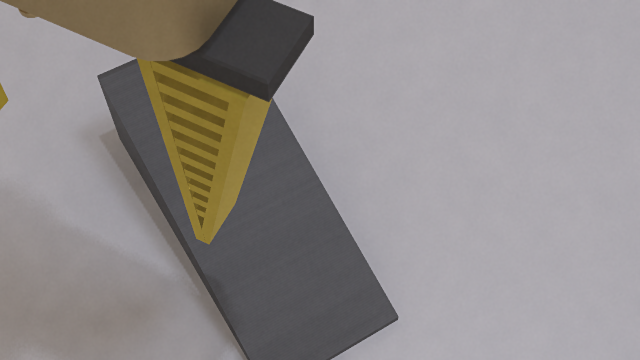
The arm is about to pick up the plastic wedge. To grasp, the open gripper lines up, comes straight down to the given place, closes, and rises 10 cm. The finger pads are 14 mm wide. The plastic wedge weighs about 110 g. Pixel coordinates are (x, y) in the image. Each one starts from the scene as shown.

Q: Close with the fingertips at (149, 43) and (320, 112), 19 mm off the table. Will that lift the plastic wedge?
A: No

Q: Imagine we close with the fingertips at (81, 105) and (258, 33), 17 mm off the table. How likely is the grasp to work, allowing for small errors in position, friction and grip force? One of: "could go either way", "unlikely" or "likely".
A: could go either way

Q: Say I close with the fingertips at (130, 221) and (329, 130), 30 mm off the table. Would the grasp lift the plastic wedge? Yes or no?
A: No

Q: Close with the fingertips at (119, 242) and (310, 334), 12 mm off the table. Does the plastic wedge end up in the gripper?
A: No.

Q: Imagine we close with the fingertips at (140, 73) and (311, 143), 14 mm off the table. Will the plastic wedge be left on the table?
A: Yes

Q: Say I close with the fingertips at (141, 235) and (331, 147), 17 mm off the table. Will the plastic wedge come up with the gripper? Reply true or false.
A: true

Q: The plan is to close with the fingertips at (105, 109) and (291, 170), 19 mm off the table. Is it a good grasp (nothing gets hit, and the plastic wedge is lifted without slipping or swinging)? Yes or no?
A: No
